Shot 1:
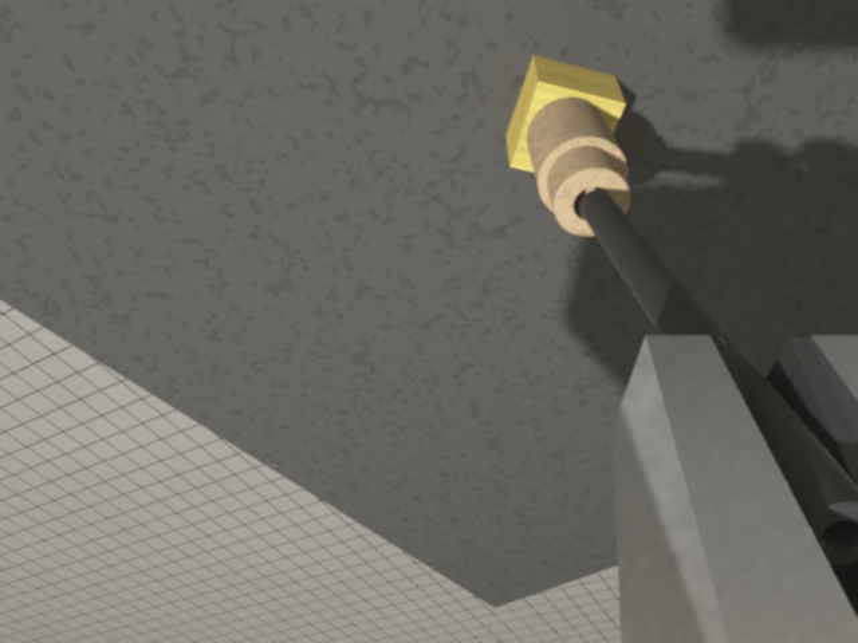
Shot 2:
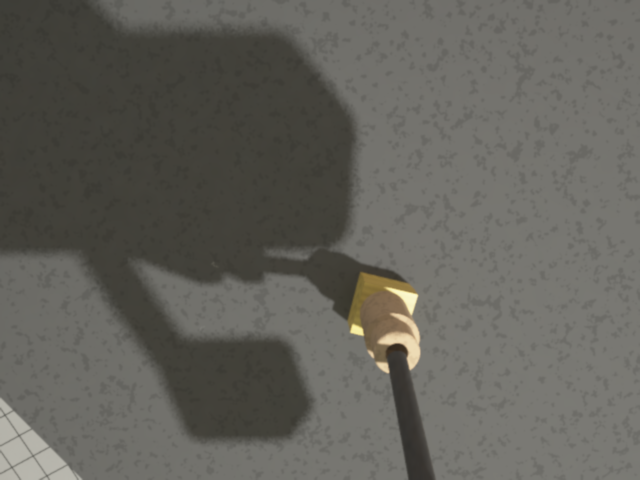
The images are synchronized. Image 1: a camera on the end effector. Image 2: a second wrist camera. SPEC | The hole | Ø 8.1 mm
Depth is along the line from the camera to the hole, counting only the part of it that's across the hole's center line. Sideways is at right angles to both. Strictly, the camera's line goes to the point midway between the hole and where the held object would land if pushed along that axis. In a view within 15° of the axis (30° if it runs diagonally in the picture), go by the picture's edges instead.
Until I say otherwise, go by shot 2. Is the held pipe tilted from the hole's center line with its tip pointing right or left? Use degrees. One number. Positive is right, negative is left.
4

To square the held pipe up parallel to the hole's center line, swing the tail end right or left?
Right

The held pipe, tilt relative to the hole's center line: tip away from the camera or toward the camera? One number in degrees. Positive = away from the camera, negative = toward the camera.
-10

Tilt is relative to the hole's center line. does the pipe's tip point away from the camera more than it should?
no

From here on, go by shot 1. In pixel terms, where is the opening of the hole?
(592, 204)

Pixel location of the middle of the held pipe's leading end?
(596, 205)

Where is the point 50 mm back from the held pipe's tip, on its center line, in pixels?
(668, 302)

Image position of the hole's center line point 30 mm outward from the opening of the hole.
(621, 281)

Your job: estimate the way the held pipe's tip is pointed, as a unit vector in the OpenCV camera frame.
[0.00, -0.44, 0.90]

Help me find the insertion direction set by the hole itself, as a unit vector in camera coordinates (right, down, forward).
[0.01, -0.60, 0.80]

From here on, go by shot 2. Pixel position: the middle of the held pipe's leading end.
(396, 359)

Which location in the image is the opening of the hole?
(396, 353)

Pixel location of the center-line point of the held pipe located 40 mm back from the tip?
(415, 448)

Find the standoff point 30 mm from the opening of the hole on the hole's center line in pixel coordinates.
(411, 398)

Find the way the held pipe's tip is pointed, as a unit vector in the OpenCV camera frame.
[0.00, -0.42, 0.91]

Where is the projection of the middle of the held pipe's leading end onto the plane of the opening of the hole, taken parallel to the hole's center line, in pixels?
(395, 355)

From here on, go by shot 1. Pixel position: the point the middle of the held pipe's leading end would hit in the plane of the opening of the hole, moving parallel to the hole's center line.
(594, 200)
